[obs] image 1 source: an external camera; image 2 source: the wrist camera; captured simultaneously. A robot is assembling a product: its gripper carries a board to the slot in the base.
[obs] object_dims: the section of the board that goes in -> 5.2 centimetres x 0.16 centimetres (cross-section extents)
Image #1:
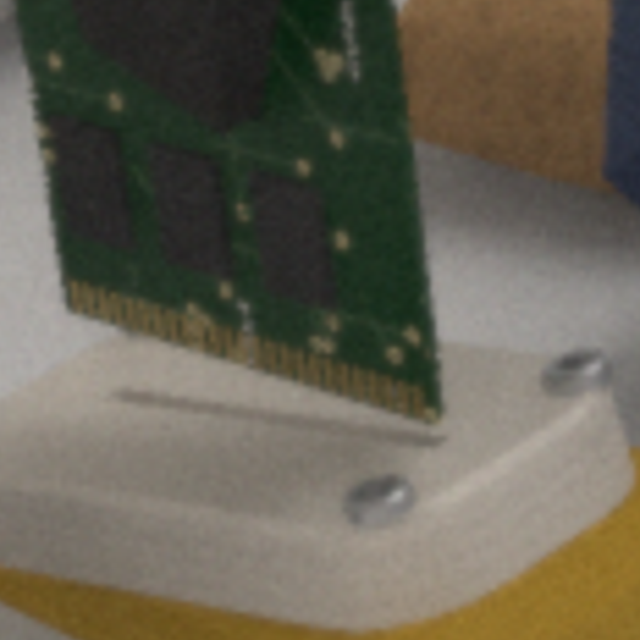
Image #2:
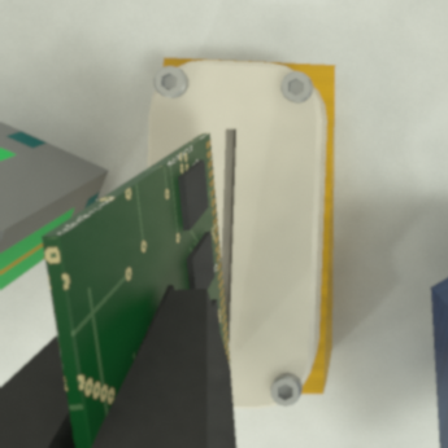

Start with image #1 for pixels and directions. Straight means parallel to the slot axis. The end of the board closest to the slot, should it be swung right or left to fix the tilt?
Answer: It should be swung right.

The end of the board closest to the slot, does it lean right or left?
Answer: It leans left.

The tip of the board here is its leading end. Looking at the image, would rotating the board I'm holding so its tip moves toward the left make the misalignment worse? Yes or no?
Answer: Yes

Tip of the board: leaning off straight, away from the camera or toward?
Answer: Away

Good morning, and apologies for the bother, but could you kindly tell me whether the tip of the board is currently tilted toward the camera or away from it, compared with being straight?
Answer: Away

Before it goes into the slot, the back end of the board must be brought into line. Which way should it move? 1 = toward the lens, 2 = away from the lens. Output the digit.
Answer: 2

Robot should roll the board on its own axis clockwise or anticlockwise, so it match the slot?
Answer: clockwise

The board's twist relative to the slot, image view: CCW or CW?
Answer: CCW
